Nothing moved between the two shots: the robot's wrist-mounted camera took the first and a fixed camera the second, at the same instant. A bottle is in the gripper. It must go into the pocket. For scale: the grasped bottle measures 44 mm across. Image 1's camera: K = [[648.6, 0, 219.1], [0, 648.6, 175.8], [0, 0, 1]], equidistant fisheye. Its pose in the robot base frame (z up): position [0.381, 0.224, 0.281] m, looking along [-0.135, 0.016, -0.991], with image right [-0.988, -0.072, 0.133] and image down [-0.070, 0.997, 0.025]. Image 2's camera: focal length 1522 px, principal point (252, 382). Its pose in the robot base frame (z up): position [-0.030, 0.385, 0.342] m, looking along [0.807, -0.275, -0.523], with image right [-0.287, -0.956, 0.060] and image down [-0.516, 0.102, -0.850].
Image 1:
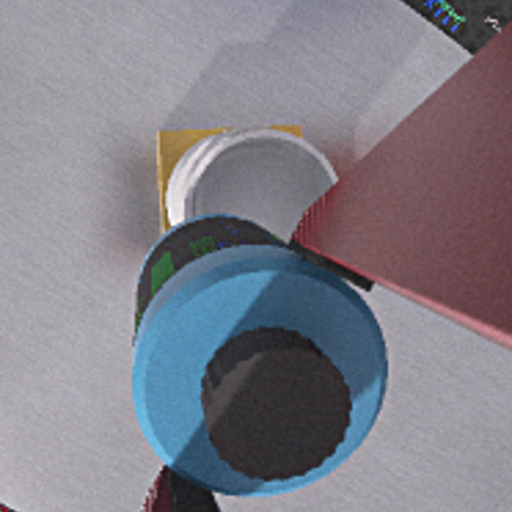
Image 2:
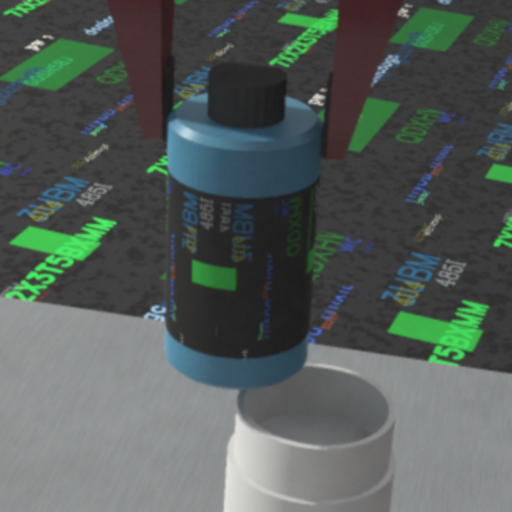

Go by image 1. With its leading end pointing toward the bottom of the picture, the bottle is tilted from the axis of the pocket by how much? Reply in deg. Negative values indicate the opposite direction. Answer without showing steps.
-1

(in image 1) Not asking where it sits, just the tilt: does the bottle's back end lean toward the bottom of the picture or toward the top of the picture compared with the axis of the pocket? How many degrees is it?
1° down

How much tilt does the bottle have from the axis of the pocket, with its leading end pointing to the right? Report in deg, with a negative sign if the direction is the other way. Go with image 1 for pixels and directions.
1

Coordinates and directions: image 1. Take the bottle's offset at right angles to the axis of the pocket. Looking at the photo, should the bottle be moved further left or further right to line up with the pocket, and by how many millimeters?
Further right, 17 mm

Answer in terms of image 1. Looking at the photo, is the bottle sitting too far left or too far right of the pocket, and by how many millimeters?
Too far left, 17 mm

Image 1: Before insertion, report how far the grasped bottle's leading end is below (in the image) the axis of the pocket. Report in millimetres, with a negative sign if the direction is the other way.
21

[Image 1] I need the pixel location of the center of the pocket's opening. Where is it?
(266, 211)

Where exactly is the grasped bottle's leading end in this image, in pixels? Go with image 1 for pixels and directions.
(215, 290)

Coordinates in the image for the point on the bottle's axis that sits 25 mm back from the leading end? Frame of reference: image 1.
(226, 311)

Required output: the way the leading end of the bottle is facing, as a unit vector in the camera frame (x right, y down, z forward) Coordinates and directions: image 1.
[-0.11, -0.04, 0.99]

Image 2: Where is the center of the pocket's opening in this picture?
(316, 404)

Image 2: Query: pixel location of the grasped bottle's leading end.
(236, 356)

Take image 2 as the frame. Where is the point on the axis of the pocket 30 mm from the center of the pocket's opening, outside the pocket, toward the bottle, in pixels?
(324, 319)

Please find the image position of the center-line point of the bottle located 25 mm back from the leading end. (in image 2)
(239, 284)

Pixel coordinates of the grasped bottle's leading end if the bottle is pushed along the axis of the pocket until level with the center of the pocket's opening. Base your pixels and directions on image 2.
(234, 386)

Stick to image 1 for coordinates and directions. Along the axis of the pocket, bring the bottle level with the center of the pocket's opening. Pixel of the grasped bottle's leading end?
(211, 282)
